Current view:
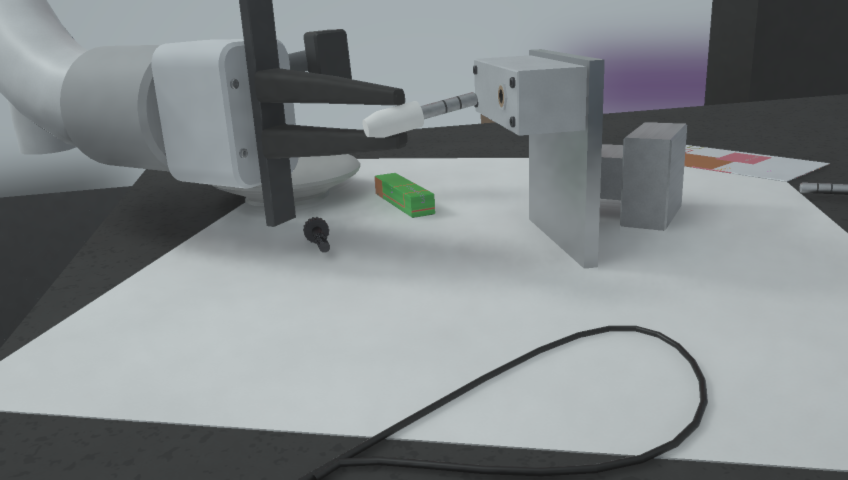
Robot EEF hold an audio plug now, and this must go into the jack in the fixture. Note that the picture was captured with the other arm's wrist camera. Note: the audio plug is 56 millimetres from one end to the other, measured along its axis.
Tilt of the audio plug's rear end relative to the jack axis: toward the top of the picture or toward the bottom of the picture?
Down
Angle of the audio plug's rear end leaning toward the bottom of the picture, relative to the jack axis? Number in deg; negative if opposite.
10
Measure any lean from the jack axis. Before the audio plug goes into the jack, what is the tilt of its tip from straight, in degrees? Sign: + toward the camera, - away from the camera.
-12°
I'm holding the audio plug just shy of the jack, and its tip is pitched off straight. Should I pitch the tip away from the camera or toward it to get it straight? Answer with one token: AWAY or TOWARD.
TOWARD
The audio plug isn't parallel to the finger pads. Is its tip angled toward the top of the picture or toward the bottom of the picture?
Up
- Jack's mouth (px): (501, 96)
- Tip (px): (475, 98)
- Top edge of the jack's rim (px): (500, 89)
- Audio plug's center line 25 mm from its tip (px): (428, 111)
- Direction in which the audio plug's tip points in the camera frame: [0.90, -0.30, 0.30]
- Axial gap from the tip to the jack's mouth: 12 mm
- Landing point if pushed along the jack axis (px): (501, 96)
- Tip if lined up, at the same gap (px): (475, 98)
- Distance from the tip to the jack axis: 0 mm
